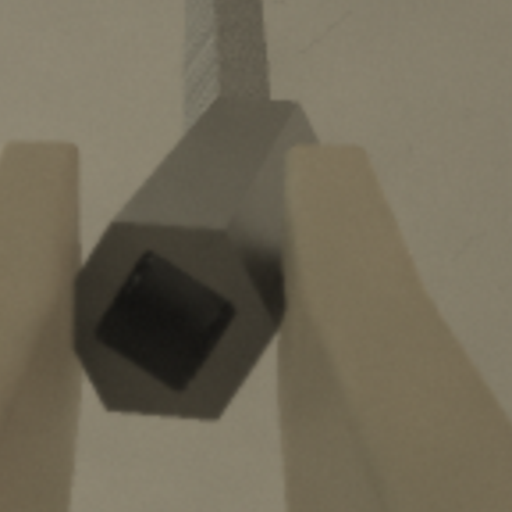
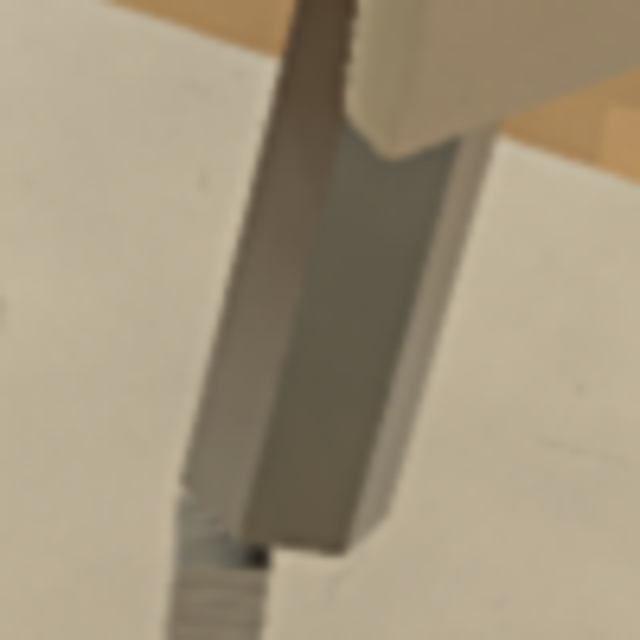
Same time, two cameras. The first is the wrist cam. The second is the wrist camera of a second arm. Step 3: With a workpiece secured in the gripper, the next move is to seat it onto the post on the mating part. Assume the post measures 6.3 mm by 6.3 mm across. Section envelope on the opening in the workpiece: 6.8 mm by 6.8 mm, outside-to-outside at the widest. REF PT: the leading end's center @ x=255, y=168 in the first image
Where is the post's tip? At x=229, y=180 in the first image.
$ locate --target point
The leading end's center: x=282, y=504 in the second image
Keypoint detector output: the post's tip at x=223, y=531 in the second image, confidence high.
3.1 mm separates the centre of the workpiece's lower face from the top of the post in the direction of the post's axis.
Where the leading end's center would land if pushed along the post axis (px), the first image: x=254, y=151
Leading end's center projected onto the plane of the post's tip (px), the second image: x=278, y=537
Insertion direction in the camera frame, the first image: [0.01, -0.45, 0.89]
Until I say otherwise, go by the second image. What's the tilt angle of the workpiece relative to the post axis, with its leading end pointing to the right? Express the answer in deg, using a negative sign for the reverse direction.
-7
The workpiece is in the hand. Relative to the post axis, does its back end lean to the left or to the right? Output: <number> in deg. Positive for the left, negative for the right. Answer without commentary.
-7
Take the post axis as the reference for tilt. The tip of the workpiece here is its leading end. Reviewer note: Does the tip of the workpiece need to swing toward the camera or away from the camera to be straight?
The tip needs to swing 17° away from the camera.
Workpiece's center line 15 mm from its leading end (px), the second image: x=338, y=293
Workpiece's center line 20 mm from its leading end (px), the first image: x=222, y=224
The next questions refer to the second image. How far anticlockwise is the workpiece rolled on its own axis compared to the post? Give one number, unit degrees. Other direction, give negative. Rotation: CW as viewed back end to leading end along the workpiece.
2
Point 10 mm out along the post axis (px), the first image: x=231, y=238
